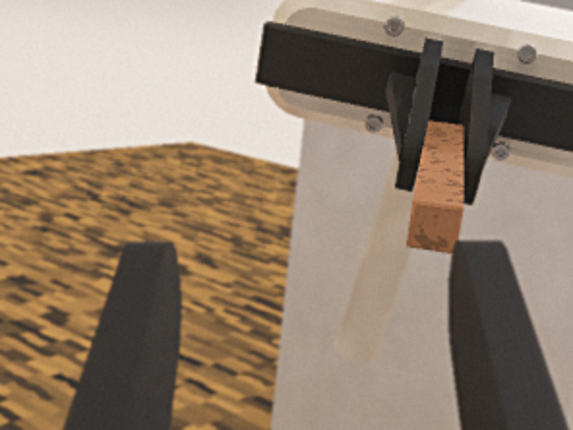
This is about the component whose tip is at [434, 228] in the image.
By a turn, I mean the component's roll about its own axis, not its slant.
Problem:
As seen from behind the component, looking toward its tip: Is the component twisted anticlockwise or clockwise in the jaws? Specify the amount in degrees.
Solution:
5° clockwise
